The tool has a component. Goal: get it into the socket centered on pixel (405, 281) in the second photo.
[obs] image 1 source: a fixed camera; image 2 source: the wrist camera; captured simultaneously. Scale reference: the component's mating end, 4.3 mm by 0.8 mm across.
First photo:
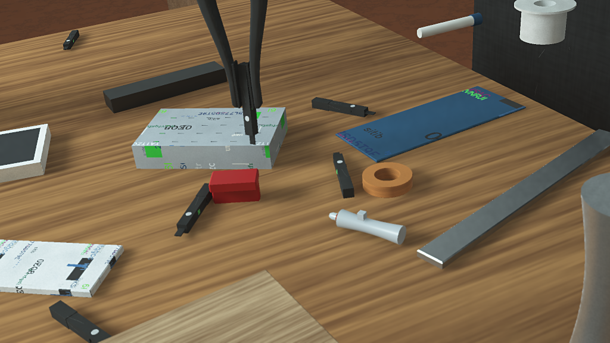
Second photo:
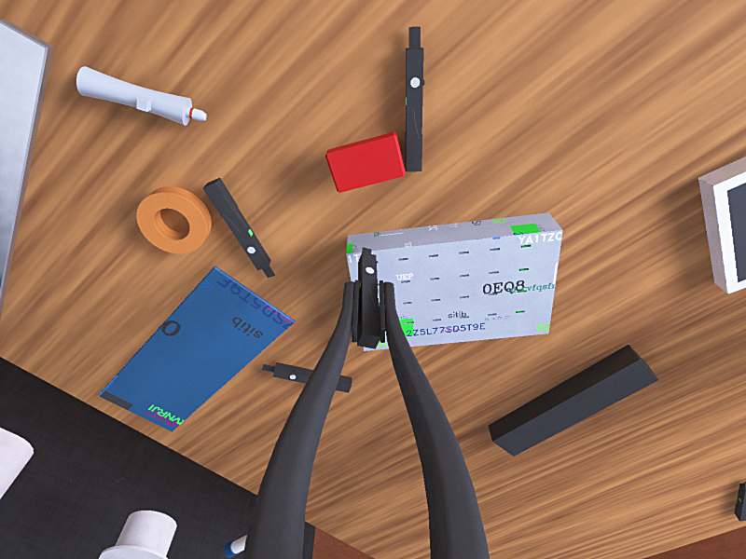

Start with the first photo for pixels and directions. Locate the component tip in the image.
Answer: [252, 144]

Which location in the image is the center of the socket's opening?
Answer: [238, 133]

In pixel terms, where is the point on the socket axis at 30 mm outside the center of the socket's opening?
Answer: [232, 93]

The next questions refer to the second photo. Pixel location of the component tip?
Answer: [366, 248]

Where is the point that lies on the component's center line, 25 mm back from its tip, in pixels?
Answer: [367, 285]

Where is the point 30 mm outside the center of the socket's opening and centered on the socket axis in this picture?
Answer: [410, 321]

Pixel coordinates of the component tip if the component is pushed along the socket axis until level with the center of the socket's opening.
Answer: [366, 246]

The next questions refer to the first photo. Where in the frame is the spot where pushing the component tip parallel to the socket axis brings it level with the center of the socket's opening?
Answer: [253, 147]

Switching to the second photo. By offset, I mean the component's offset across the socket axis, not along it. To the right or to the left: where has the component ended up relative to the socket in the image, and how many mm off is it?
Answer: To the left, 16.9 mm

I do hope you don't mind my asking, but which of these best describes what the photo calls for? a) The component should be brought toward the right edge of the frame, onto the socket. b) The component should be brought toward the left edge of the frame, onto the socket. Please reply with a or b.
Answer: a

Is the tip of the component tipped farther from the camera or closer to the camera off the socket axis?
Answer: closer

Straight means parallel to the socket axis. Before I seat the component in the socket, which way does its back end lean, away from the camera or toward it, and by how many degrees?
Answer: Away from the camera, by 7 degrees.

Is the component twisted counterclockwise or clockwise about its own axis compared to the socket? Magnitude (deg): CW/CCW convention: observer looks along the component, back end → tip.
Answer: Hard to tell from this view: probably between 49° clockwise and 17° clockwise. A closer look or another angle would help.

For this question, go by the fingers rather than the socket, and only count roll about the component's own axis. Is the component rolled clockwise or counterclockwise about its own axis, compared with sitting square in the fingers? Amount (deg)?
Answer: Can't tell exactly from this view: probably between 25° clockwise and 7° counterclockwise. I'd look again from closer, or from another side.

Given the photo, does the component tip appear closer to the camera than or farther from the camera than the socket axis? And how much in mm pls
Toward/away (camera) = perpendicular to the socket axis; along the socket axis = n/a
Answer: 20.9 mm closer

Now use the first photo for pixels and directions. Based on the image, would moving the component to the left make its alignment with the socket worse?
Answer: No

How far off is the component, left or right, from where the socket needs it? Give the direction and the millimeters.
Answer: 8.7 mm right

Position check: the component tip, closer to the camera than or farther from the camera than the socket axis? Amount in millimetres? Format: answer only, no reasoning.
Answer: 25.4 mm closer

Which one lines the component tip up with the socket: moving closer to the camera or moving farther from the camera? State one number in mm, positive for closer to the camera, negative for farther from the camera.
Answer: -25.4
